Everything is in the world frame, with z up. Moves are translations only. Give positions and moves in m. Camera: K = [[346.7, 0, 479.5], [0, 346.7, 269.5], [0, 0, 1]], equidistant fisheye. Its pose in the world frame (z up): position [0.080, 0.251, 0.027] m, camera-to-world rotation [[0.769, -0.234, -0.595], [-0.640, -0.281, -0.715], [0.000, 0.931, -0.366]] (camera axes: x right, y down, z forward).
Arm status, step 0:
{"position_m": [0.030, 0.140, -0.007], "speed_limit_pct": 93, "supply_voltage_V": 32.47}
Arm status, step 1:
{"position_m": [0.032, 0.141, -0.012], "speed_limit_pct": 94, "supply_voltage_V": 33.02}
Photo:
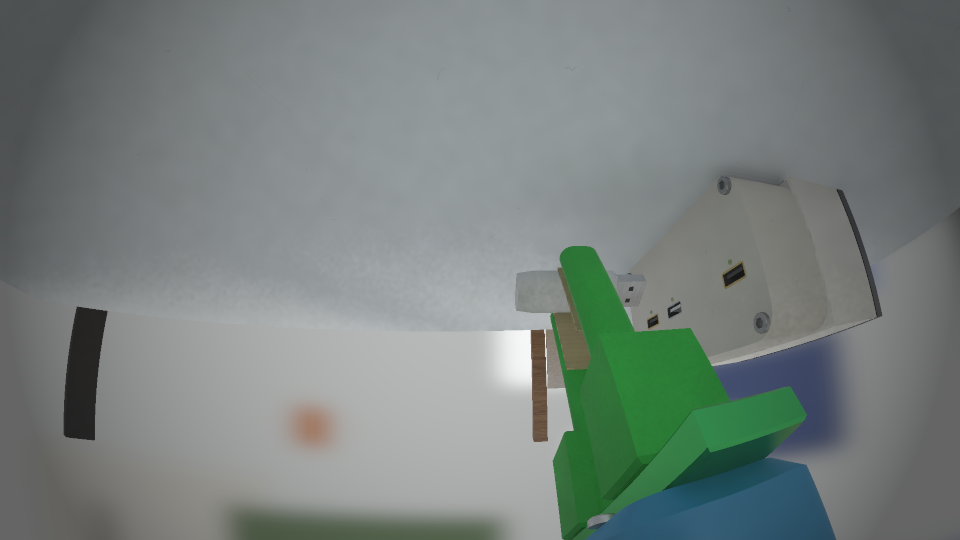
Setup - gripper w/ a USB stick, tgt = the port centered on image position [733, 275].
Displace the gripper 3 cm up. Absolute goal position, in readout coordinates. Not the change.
[0.032, 0.141, 0.018]
